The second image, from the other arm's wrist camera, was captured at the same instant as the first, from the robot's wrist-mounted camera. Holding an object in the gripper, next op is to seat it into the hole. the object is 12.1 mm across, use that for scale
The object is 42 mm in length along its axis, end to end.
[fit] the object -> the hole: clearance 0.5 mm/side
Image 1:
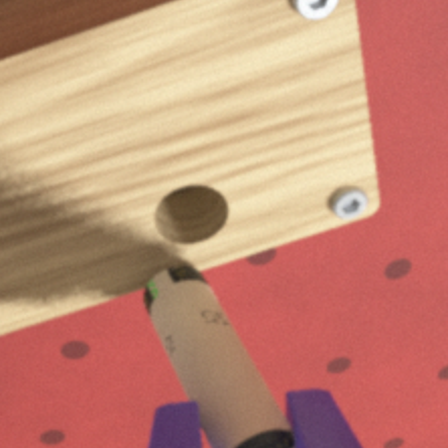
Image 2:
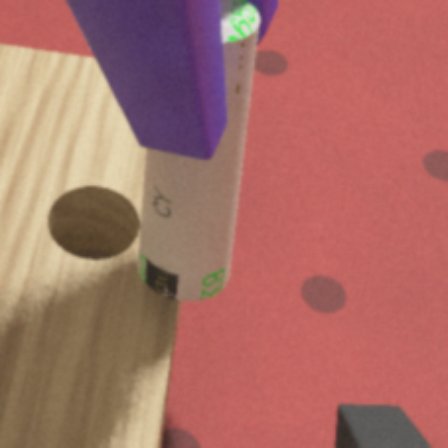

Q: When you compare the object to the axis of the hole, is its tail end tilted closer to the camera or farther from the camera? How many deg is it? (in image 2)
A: farther, 11 deg

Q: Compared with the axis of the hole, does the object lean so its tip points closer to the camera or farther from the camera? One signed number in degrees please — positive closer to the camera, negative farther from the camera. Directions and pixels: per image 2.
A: 11

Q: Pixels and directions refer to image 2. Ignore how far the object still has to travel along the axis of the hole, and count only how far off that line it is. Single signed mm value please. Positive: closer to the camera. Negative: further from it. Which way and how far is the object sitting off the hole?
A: 9

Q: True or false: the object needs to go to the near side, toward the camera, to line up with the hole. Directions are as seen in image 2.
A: False

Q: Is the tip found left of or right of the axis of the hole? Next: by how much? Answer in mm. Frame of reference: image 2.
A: right, 13 mm

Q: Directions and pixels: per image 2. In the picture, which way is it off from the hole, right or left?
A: right
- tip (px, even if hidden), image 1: [172, 287]
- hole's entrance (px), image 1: [191, 215]
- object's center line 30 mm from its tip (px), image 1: [233, 405]
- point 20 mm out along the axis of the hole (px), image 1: [212, 297]
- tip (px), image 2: [182, 275]
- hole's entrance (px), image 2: [93, 221]
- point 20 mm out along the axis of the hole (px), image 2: [96, 123]
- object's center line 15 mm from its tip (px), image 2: [191, 186]
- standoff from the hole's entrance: 2 mm
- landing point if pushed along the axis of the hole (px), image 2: [181, 284]
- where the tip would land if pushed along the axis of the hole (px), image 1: [170, 280]
